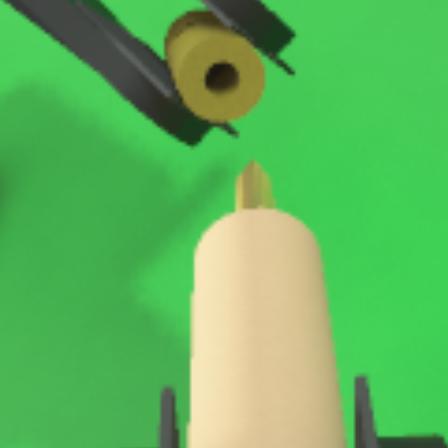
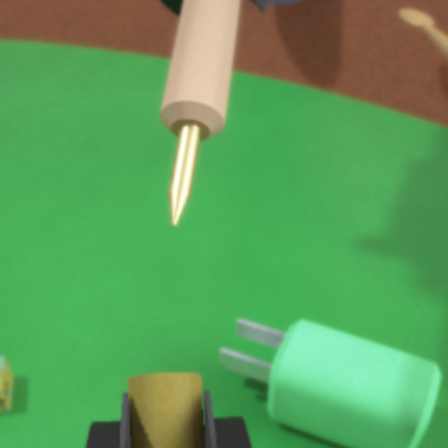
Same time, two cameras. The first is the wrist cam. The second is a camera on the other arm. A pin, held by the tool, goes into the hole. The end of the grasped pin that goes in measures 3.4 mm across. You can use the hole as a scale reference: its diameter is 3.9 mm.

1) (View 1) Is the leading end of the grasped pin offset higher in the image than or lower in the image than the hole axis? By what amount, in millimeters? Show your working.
Tip at [252, 161], hole at [222, 79]
Gap along the axis ≈ 22.2 mm
Pushed straight in, it lands at [225, 112]
Its miss has a component of 33.2 px down in the image
Scale that way ≈ 8.92 px/mm
Offset = 33.2 / 8.92 = 3.7 mm
Answer: 3.7 mm lower
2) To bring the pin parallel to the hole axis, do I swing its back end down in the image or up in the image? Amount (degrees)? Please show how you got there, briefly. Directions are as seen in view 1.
Tip at [252, 161]
30 mm back along its center line: [262, 340]
If it were straight, that would be at [308, 264]
The difference has a component of 78.3 px down in the image
At about 12.96 px/mm, that's 78.3 / 12.96 = 6.0 mm
Its back end leans asin(6.0 / 30) = 12° that way, so its tip points up in the image
Answer: 12° up
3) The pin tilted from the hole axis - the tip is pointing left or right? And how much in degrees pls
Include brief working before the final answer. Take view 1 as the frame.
Tip at [252, 161]
30 mm back along its center line: [262, 340]
If it were straight, that would be at [308, 264]
The difference has a component of 43.0 px left
At about 13.65 px/mm, that's 43.0 / 13.65 = 3.2 mm
Its back end leans asin(3.2 / 30) = 6° that way, so its tip points right
Answer: 6° right
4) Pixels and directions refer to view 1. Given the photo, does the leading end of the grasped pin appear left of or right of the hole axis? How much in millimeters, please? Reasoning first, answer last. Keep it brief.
Tip at [252, 161], hole at [222, 79]
Gap along the axis ≈ 22.2 mm
Pushed straight in, it lands at [225, 112]
Its miss has a component of 3.0 px right
Scale that way ≈ 9.07 px/mm
Offset = 3.0 / 9.07 = 0.3 mm
Answer: 0.3 mm right
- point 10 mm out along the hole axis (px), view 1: [233, 97]
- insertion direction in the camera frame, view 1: [-0.10, -0.35, 0.93]
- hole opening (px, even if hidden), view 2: [164, 377]
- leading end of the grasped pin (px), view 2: [173, 225]
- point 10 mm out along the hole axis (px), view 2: [160, 303]
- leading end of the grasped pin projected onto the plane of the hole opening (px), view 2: [183, 378]
